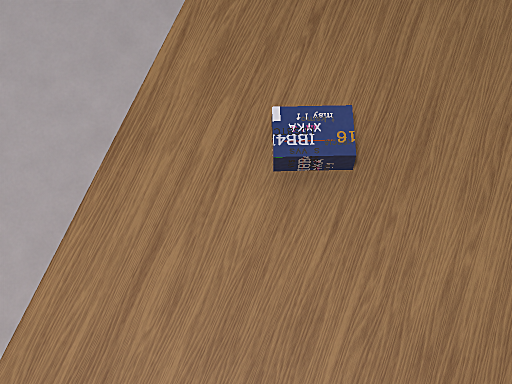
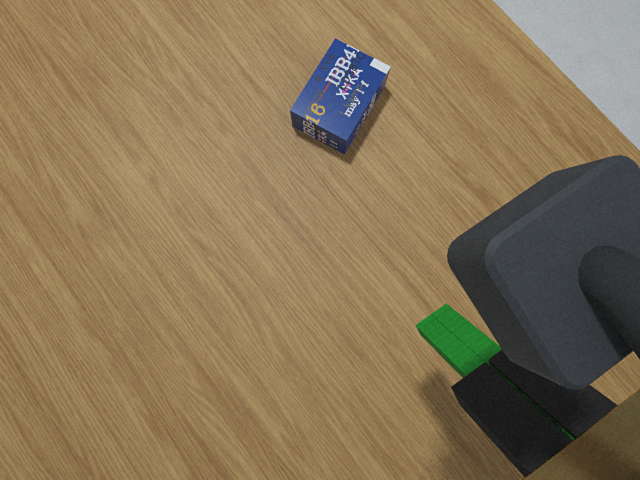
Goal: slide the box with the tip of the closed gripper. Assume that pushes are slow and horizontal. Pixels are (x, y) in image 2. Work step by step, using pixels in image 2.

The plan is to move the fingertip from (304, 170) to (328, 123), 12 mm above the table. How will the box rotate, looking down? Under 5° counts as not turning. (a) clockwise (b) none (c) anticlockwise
Center of mass: (339, 97)
Looking along the push, its line passes 1 mm right of the center of mass.
That leaves almost no lever to turn it.
Answer: b
